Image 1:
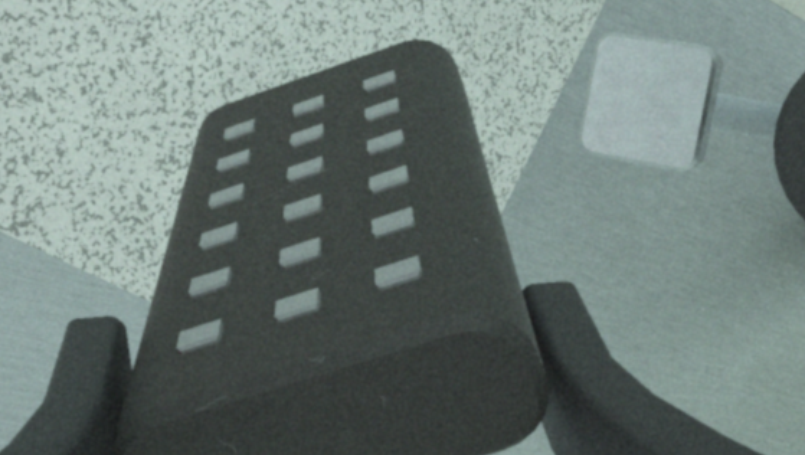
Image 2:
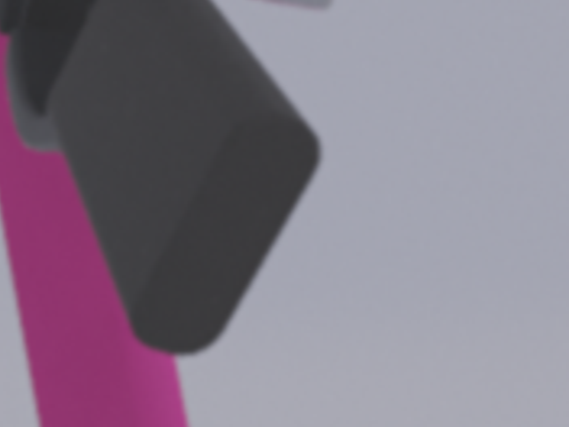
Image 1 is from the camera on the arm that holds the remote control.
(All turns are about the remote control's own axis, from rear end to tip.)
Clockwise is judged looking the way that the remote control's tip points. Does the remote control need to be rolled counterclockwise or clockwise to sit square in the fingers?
clockwise
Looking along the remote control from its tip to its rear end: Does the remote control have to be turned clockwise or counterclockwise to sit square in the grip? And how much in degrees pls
17 degrees counterclockwise
